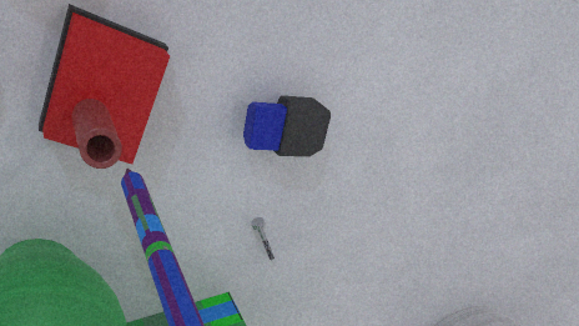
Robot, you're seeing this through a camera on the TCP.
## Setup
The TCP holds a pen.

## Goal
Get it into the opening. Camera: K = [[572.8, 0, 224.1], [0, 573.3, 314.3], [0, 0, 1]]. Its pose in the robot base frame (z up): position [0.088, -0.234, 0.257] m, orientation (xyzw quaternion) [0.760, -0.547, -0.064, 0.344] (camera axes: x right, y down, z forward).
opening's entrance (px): (100, 149)
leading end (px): (127, 169)
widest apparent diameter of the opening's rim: 28 px
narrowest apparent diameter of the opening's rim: 27 px
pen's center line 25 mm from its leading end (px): (139, 199)
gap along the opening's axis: 8 mm
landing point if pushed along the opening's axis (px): (124, 160)
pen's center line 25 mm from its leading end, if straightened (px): (139, 199)
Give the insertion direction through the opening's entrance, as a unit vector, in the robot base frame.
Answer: [0.00, 0.00, -1.00]
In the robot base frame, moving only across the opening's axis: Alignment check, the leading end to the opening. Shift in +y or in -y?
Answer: +y
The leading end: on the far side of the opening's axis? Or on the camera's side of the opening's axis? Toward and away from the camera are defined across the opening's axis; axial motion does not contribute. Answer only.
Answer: far side
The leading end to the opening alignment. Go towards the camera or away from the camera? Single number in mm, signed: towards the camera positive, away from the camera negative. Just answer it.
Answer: 7
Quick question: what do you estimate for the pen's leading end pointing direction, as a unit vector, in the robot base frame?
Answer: [0.00, 0.00, -1.00]
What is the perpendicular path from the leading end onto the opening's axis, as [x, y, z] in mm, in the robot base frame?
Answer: [1.6, 9.4, 0.0]
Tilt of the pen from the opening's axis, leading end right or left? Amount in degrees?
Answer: 0.0°
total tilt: 0.0°
